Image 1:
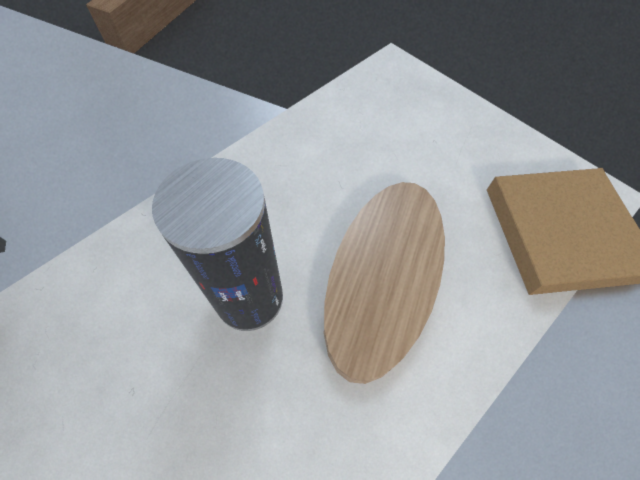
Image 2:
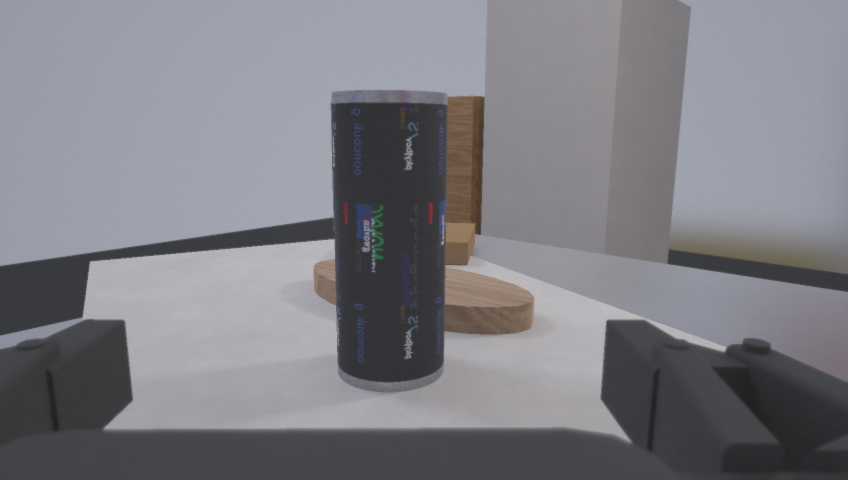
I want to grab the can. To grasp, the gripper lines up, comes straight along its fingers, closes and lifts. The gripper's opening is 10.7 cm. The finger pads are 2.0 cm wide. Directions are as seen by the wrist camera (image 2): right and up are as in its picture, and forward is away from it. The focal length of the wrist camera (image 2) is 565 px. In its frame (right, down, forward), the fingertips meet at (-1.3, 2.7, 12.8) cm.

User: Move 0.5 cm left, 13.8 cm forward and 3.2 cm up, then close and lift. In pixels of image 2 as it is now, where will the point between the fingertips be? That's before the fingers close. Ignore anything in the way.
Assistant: (386, 229)

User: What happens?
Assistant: It's held firmly, and lifts cleanly.
